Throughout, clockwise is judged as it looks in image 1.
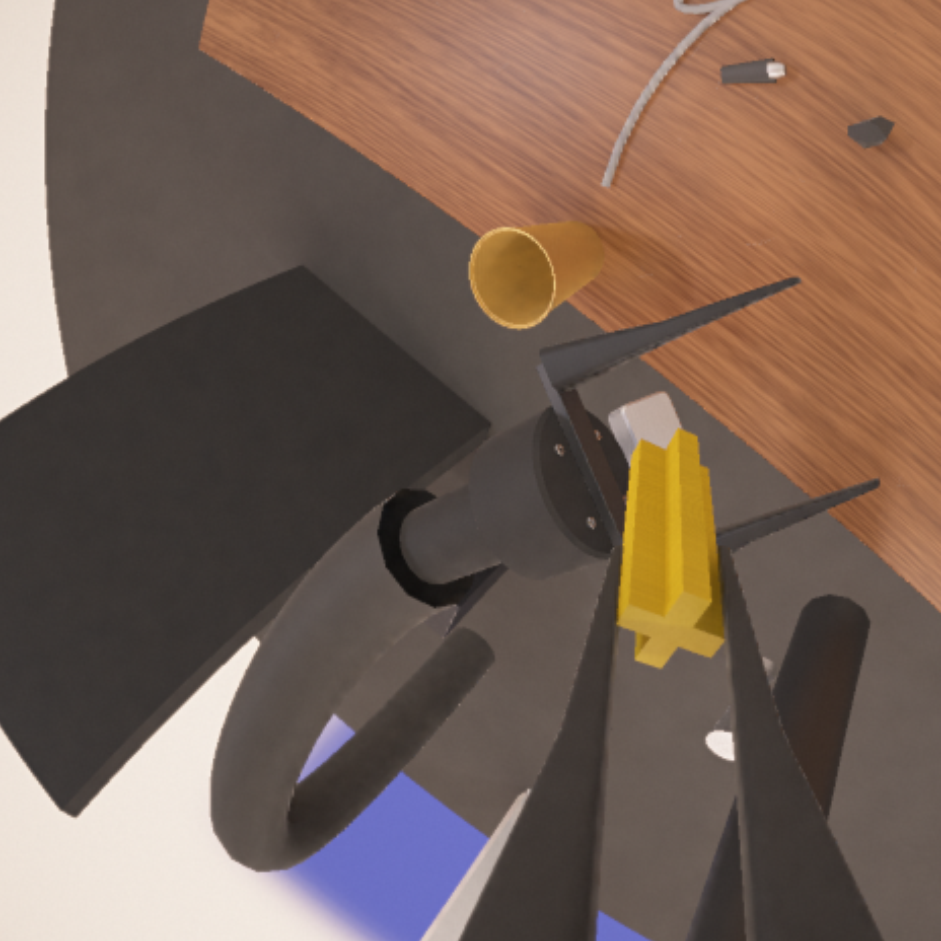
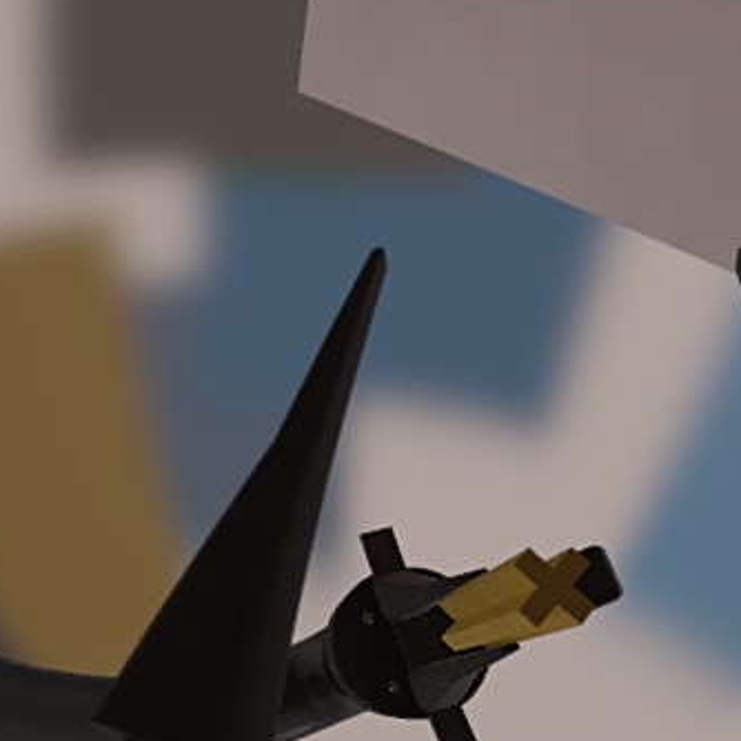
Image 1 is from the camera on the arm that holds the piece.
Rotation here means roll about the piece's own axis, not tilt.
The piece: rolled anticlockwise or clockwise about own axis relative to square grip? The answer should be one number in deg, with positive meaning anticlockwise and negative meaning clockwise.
-27

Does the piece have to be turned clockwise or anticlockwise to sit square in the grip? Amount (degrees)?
27 degrees anticlockwise
